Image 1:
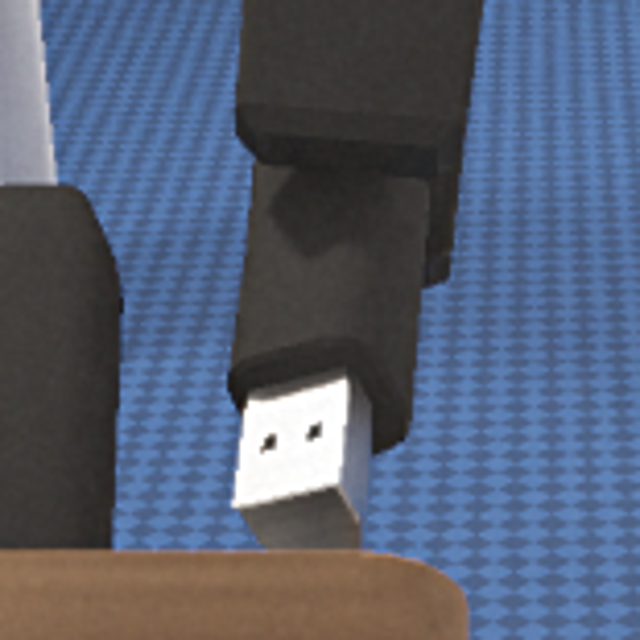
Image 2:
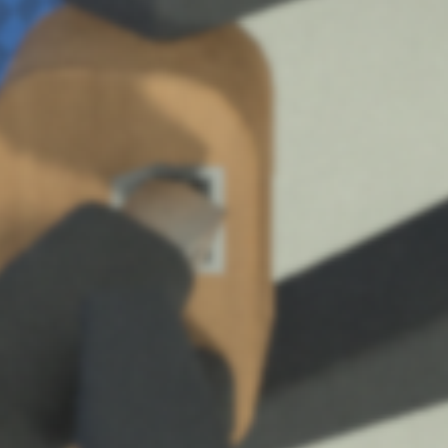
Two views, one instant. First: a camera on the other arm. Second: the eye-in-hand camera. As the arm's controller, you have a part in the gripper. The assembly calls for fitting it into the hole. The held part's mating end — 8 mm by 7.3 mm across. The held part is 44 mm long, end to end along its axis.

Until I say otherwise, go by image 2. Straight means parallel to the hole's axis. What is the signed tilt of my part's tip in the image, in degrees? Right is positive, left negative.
15°
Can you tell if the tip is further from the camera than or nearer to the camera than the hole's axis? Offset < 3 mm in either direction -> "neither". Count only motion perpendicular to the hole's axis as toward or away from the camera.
neither
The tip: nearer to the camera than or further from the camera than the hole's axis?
Nearer
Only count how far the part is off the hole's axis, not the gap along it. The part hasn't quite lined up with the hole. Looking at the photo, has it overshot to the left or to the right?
It has overshot to the right.
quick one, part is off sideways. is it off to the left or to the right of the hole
to the right
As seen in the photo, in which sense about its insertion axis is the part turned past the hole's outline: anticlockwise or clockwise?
clockwise
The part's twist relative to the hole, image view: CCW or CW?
CW
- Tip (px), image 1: (305, 529)
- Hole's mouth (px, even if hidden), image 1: (279, 598)
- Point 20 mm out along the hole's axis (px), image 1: (283, 355)
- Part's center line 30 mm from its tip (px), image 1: (336, 248)
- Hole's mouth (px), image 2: (168, 217)
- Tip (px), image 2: (175, 224)
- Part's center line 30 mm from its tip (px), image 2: (22, 372)
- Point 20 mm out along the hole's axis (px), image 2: (133, 331)
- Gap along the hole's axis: 5 mm
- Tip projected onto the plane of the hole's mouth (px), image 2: (182, 199)
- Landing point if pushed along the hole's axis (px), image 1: (305, 589)
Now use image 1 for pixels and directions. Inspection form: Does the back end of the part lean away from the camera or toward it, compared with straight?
The back end leans 14° away from the camera.
